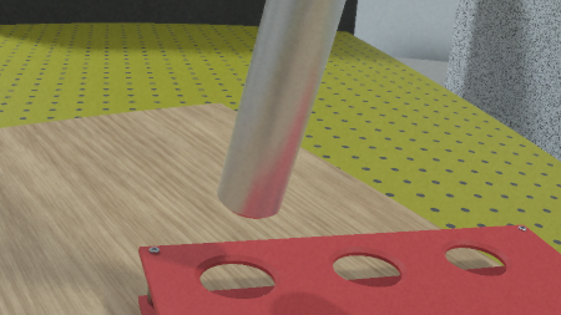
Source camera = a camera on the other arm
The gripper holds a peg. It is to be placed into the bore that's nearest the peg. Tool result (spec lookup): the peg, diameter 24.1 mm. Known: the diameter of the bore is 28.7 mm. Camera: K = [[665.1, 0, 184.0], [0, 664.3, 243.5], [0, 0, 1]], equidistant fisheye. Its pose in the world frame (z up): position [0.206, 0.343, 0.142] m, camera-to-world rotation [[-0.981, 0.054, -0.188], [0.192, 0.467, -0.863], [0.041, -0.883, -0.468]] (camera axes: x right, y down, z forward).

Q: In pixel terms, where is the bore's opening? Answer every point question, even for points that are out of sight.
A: (237, 275)

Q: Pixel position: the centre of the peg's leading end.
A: (247, 203)

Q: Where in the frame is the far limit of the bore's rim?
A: (239, 257)

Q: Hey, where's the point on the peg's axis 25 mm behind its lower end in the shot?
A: (264, 143)

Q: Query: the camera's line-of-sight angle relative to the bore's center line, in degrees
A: 60°

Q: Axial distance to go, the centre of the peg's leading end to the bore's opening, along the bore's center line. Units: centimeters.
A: 2.7 cm

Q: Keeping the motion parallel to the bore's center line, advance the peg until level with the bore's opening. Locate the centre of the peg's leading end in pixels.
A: (241, 268)

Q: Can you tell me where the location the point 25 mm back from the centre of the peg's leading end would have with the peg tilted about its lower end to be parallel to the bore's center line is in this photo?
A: (253, 138)

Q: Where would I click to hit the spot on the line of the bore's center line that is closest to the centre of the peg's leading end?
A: (244, 209)

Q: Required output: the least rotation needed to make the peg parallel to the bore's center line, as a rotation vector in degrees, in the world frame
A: [10, 7, 0]

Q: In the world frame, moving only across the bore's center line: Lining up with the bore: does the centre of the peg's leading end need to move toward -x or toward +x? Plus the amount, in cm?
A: +x, 0.3 cm

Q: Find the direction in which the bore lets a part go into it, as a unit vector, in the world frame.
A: [0.00, 0.00, -1.00]

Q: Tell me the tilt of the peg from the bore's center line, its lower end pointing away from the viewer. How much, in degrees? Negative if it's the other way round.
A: 7

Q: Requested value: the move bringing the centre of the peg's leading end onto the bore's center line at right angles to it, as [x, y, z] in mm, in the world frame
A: [2.8, 5.2, 0.0]

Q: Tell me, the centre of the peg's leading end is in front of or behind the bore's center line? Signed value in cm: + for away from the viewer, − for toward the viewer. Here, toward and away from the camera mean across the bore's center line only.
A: 0.6

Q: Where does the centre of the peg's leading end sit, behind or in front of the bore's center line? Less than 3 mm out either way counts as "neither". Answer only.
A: behind

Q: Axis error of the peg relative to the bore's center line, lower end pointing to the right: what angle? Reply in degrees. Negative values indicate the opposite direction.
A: -10

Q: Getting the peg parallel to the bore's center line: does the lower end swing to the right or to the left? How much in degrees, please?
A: right, 10°

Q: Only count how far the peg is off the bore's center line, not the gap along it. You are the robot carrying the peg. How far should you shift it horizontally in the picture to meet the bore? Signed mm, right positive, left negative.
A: -1 mm

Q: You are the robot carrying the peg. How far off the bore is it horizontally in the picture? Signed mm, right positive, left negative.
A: +1 mm

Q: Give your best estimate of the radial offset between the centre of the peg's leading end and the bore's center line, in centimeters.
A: 0.6 cm
